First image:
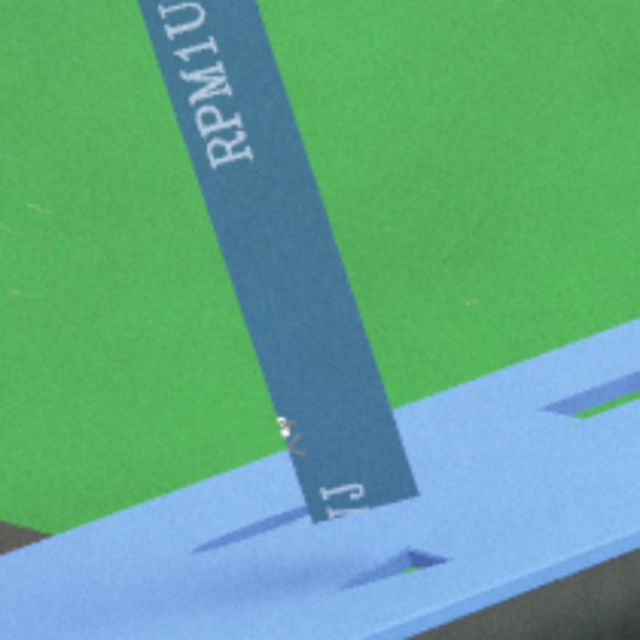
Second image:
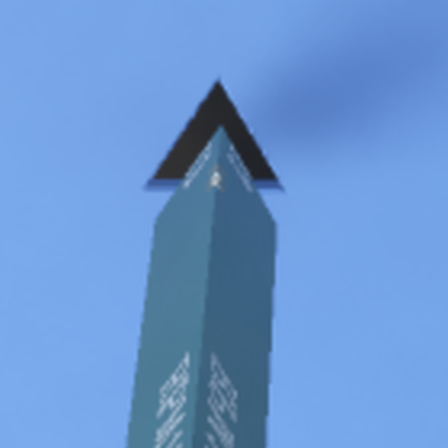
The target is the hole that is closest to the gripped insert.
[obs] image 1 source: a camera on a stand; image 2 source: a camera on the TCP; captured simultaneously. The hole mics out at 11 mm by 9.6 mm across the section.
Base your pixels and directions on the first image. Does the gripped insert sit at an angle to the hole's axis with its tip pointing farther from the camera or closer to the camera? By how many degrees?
2° farther

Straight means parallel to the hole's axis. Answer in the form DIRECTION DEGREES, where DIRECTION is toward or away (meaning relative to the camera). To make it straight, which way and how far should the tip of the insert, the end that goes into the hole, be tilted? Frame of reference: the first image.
toward 2

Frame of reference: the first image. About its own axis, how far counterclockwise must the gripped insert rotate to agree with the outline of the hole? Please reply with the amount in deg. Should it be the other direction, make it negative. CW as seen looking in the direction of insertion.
1

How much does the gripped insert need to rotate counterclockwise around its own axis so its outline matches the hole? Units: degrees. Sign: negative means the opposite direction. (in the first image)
1
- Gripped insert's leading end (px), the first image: (372, 500)
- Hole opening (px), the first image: (394, 567)
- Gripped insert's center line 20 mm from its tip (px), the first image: (298, 279)
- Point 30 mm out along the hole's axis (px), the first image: (287, 232)
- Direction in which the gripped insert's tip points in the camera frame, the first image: [0.27, 0.93, 0.24]
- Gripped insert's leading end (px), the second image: (217, 190)
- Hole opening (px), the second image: (216, 153)
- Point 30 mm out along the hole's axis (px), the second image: (209, 354)
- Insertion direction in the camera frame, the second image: [0.07, -0.62, 0.79]
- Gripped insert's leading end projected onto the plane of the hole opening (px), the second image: (218, 154)
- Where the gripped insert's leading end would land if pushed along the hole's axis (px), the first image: (393, 567)
